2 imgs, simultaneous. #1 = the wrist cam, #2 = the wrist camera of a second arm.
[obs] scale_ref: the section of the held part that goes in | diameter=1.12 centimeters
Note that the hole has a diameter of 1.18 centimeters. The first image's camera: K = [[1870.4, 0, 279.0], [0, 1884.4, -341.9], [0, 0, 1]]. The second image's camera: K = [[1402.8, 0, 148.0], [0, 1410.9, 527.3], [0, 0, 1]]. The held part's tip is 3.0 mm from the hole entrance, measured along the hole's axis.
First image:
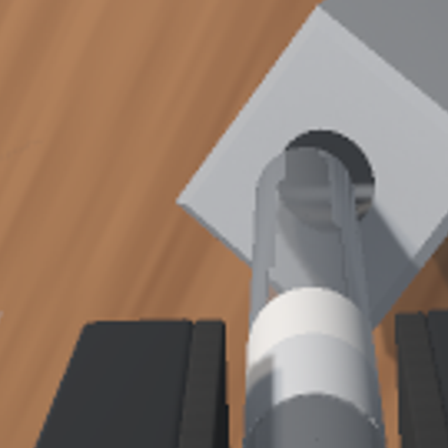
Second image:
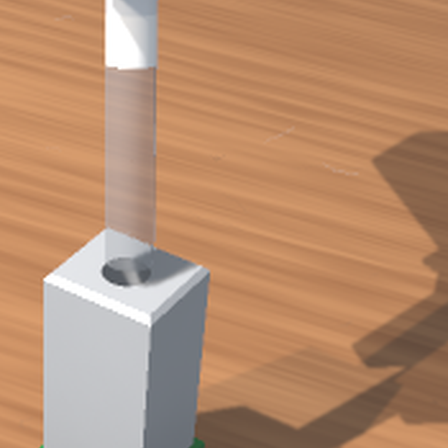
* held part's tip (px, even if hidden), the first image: (305, 194)
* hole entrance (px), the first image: (325, 181)
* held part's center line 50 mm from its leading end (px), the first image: (311, 372)
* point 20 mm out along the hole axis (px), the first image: (269, 239)
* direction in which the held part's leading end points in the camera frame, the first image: [0.00, -0.02, 1.00]
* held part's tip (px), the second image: (130, 265)
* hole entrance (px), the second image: (126, 271)
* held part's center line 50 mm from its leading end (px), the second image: (131, 40)
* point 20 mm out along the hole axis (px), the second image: (129, 198)
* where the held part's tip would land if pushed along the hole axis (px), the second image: (129, 275)
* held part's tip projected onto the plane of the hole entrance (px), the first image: (312, 186)
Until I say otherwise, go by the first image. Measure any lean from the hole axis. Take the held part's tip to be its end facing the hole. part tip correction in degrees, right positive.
18
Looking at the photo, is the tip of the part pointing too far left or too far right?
It's pointing too far left.
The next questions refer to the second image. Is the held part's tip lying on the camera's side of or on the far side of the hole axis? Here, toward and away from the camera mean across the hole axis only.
camera's side
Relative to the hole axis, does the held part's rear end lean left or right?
left
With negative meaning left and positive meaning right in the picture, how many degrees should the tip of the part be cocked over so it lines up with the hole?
-2°
